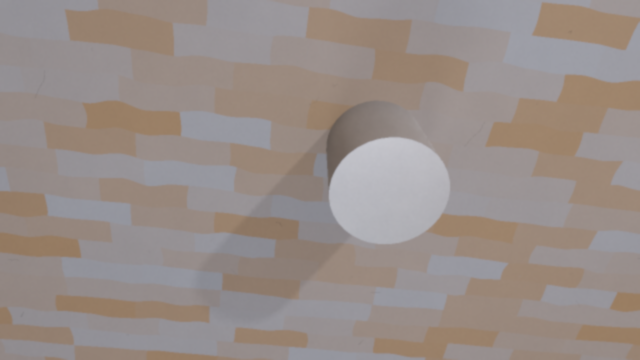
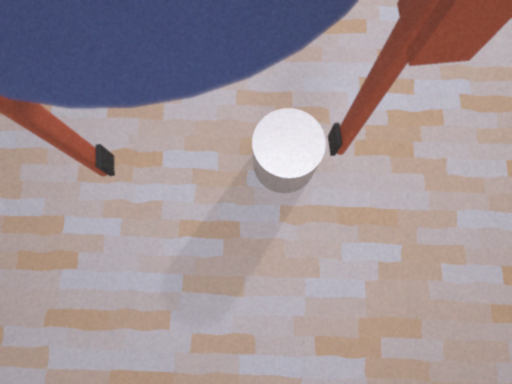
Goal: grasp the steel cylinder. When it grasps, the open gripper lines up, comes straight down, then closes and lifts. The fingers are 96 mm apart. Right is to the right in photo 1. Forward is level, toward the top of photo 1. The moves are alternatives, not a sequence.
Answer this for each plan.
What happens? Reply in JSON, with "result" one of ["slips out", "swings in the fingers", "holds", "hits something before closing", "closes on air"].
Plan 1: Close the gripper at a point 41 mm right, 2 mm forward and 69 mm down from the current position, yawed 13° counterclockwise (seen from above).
{"result": "slips out"}
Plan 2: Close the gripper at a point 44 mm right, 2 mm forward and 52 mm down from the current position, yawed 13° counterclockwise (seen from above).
{"result": "closes on air"}
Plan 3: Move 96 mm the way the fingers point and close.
{"result": "hits something before closing"}
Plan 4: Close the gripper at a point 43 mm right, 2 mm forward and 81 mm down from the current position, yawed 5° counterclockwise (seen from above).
{"result": "slips out"}
